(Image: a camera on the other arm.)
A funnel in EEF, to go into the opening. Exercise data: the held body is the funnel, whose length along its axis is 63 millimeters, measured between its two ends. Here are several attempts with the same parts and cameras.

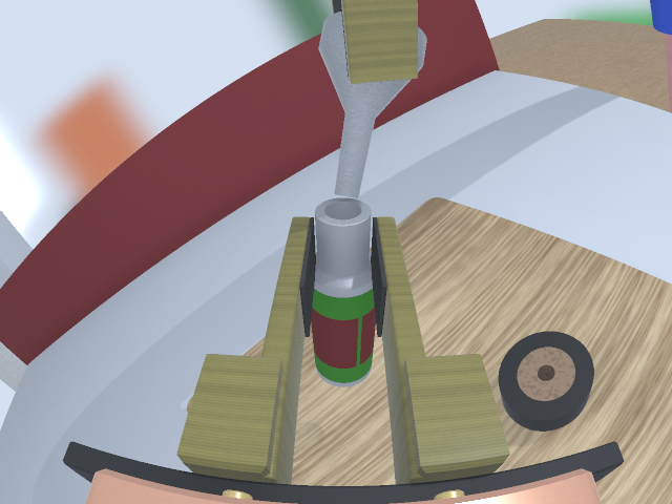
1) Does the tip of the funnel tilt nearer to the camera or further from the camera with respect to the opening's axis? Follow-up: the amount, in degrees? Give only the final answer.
Nearer, 24 degrees

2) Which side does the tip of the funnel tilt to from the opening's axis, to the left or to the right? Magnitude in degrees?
Left, 10 degrees

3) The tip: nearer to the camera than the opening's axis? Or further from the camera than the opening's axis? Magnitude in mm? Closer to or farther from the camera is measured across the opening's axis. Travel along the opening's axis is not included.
Further, 7 mm
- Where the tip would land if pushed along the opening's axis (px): (346, 201)
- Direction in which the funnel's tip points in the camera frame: [-0.17, 0.96, 0.20]
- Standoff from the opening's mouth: 2 mm

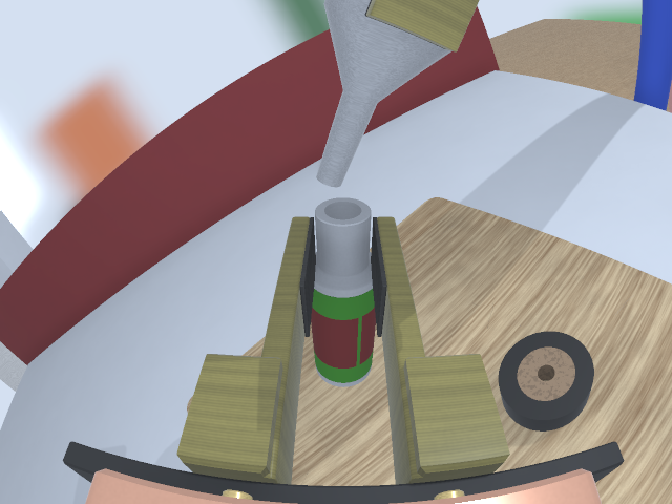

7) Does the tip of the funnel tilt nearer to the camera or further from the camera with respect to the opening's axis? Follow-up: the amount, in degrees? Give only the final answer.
Nearer, 1 degree

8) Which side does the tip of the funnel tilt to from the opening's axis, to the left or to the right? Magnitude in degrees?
Left, 20 degrees

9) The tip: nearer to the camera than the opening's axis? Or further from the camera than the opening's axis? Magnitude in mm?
0 mm
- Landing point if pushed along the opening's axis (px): (329, 210)
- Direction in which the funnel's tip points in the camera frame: [-0.33, 0.77, 0.55]
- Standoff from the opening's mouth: 12 mm

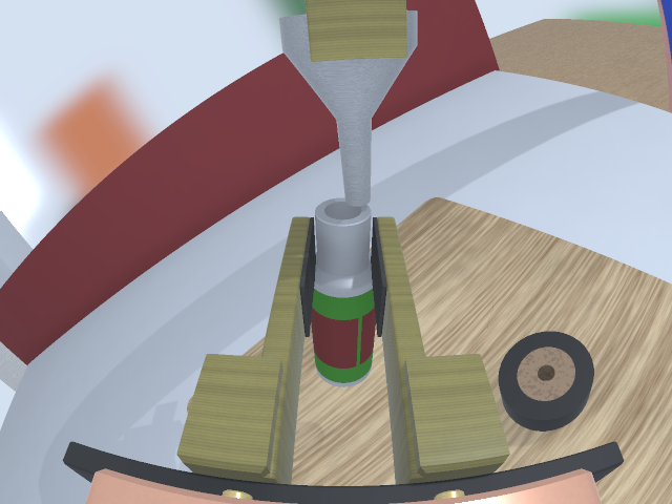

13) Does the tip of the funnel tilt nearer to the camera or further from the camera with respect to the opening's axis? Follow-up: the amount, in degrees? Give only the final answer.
Further, 2 degrees

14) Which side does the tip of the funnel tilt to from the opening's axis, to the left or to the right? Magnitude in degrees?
Right, 3 degrees

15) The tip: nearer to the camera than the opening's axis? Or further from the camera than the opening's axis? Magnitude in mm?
Further, 3 mm
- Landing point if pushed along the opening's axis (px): (357, 206)
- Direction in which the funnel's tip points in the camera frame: [0.06, 0.78, 0.62]
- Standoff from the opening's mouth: 3 mm

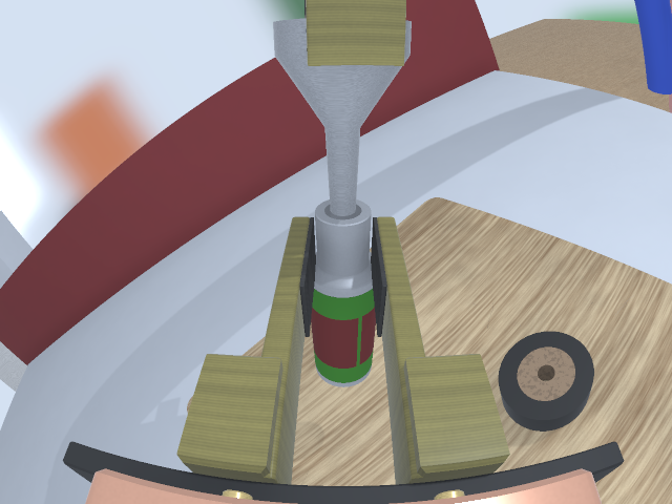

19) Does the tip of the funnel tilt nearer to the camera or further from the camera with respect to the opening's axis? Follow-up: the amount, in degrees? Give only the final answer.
0 degrees

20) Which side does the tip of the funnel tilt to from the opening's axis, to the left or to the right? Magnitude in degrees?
0 degrees

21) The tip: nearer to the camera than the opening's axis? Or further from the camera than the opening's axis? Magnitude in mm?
0 mm
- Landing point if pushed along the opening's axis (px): (343, 210)
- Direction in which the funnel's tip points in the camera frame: [0.00, 0.81, 0.59]
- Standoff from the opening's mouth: 0 mm

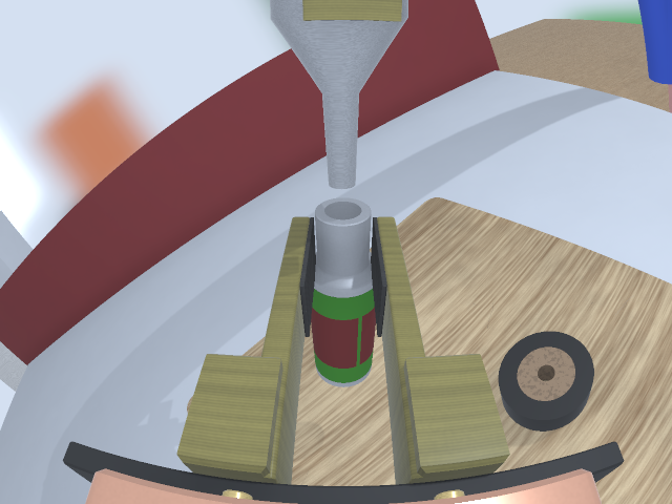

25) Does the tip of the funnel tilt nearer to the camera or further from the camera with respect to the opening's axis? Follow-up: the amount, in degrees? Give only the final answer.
Nearer, 3 degrees

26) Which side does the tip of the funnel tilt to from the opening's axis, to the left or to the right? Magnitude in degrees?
Right, 1 degree

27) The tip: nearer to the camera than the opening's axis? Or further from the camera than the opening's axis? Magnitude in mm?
Nearer, 2 mm
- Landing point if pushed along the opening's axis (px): (342, 213)
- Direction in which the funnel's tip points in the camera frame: [0.01, 0.84, 0.55]
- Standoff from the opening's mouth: 11 mm

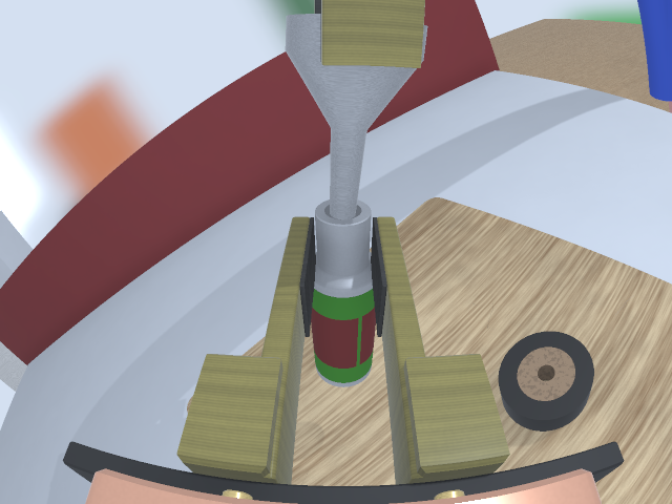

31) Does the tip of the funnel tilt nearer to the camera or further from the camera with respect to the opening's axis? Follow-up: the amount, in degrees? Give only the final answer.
0 degrees

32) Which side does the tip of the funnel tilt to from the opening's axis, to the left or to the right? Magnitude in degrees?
Left, 4 degrees

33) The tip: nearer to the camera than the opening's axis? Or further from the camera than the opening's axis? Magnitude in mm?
Nearer, 3 mm
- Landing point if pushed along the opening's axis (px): (342, 214)
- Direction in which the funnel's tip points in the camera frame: [-0.06, 0.81, 0.59]
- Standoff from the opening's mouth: 0 mm

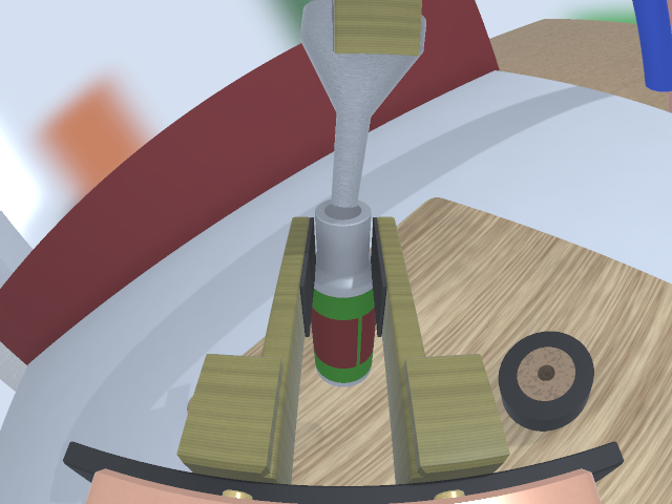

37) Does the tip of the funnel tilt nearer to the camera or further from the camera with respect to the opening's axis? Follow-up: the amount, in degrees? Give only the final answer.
Nearer, 14 degrees

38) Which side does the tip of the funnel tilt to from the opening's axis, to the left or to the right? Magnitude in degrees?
Left, 6 degrees

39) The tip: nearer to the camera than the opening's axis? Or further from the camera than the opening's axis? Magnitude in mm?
Nearer, 3 mm
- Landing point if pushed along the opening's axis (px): (344, 213)
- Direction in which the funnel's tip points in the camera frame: [-0.10, 0.92, 0.38]
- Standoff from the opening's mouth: 4 mm
